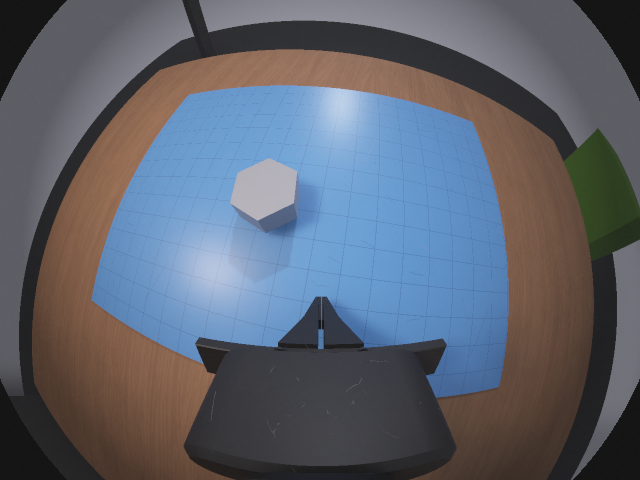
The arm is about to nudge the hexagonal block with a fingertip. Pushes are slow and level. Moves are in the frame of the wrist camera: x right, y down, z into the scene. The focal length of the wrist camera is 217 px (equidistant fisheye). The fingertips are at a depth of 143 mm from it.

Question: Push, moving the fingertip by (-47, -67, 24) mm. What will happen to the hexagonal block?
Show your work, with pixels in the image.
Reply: The push goes from (321, 300) to (261, 207).
In the image, it goes mostly up.
The center of mass is at (267, 194).
The push's line passes left of the center of mass.
Pushing up, left of the center of mass, turns it clockwise.
Answer: It slides, and turns clockwise by about 25° (seen from above).
